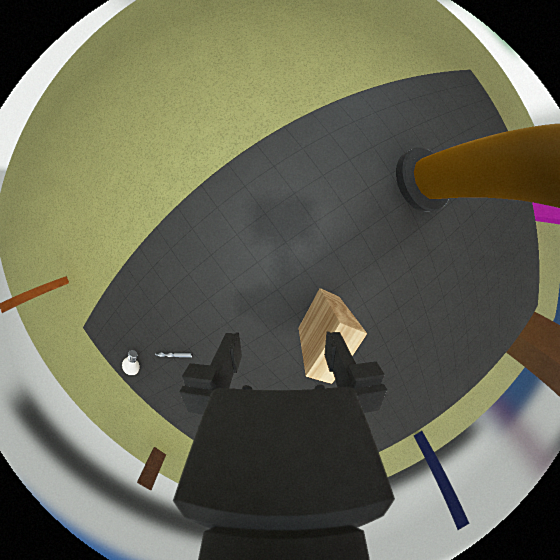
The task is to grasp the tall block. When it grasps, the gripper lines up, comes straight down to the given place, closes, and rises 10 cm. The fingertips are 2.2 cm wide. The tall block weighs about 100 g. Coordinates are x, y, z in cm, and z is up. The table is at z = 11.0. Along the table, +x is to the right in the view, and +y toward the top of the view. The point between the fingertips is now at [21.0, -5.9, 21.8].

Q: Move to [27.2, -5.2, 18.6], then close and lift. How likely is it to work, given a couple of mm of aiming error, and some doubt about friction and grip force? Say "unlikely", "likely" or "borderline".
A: likely
